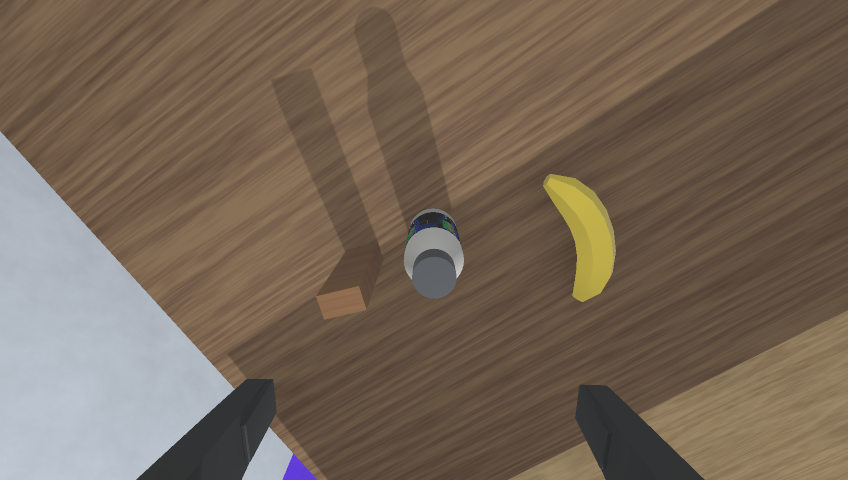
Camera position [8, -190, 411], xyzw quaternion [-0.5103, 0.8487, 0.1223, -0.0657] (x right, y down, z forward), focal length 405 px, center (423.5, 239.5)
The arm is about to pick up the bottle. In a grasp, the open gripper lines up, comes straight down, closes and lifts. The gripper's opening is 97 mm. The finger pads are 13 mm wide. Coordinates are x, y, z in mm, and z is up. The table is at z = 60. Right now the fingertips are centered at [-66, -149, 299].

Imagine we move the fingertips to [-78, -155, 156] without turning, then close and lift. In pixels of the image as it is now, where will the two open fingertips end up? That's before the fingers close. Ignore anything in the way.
[371, 267] and [516, 269]

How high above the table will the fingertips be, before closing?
96 mm

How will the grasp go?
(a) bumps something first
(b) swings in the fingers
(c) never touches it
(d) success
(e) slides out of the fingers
d
